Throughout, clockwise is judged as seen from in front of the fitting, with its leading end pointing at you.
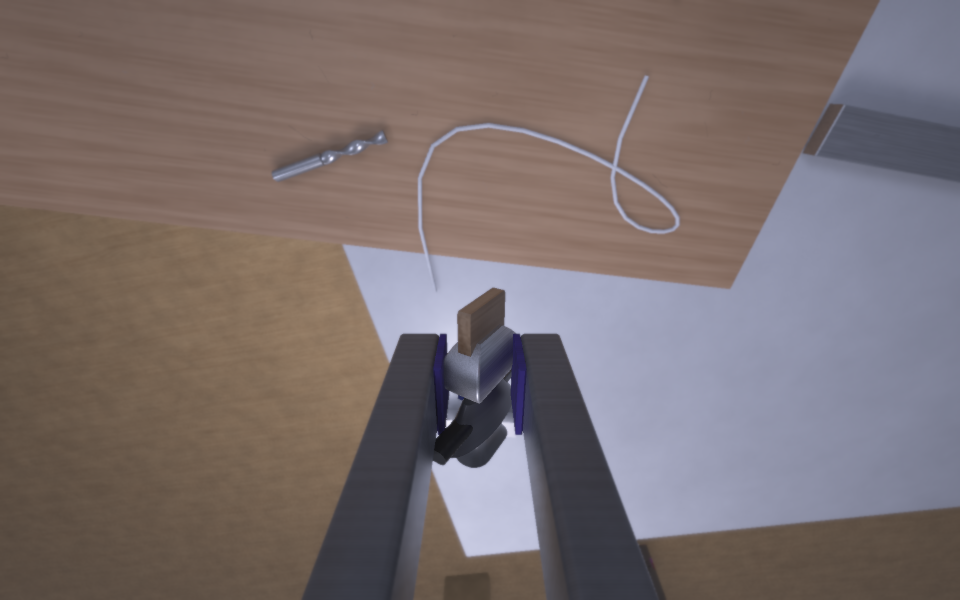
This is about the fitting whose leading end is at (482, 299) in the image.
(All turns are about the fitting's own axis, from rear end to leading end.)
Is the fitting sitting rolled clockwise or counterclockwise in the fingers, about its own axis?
clockwise

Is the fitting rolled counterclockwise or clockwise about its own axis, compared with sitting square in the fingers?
clockwise
